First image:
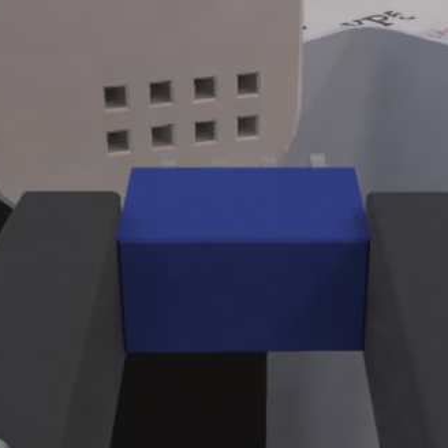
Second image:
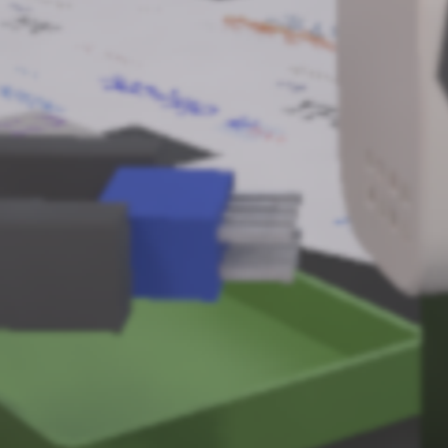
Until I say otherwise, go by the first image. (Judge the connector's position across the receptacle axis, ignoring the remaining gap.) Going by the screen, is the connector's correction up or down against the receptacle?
The correction is up on the screen.
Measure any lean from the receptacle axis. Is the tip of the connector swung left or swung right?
It's swung right.
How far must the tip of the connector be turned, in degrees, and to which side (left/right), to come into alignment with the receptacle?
19 degrees, left
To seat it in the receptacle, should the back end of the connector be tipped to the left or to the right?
right
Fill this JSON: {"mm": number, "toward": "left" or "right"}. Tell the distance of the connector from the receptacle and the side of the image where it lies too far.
{"mm": 3, "toward": "right"}
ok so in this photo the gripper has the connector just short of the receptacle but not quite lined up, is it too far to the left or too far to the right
too far to the right
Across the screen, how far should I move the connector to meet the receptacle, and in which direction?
3 mm to the left
